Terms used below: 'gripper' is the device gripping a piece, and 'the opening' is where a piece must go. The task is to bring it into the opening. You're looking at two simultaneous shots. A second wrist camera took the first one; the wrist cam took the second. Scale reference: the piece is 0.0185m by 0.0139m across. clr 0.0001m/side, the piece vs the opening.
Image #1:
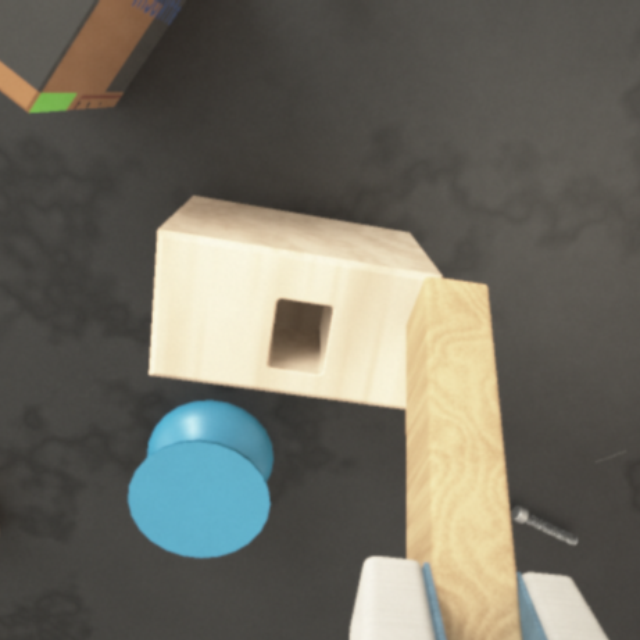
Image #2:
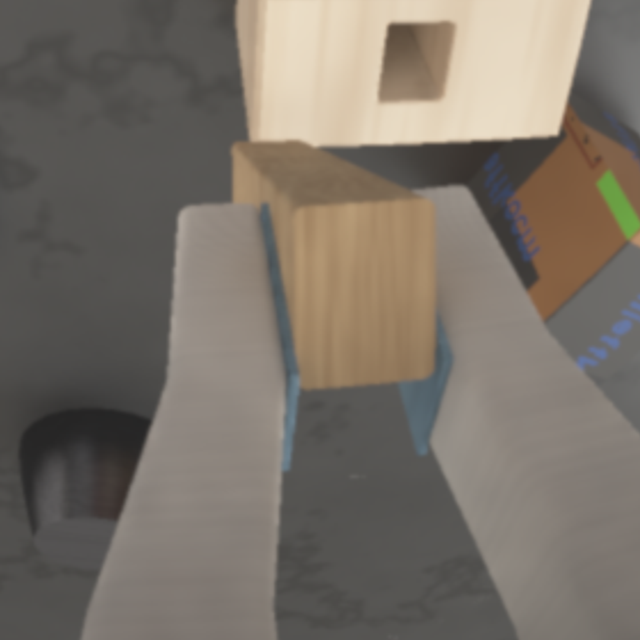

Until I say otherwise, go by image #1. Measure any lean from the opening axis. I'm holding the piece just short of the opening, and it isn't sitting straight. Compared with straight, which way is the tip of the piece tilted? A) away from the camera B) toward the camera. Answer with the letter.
B

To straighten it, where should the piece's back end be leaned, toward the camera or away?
It should be leaned toward the camera.

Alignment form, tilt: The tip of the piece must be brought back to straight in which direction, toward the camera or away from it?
The tip must be brought back 30° away from the camera.

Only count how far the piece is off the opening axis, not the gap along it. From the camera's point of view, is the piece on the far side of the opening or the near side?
The near side

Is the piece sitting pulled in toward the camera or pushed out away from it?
Pulled in toward the camera, 3.1 mm.

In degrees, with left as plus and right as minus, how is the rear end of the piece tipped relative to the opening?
+14°

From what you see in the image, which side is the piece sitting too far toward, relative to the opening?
The right
